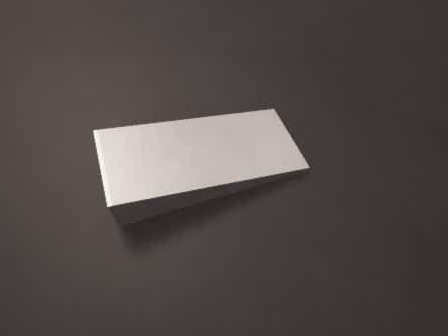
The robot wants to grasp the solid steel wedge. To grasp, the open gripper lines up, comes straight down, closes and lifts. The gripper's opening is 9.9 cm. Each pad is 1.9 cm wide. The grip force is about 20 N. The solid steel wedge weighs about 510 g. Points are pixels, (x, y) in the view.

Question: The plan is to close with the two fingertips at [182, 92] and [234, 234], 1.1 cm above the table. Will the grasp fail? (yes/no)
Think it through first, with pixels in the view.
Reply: Way in: clear.
The fingers overlap it by 0.3 cm from their tips.
Width at the pads: 4.7 cm
Once gripped, the pads press on it head-on.
Weight: about 510 g
Center of mass: [181, 161], 1.3 cm horizontally from the middle of where it's gripped
The pads can hold that.
Answer: no
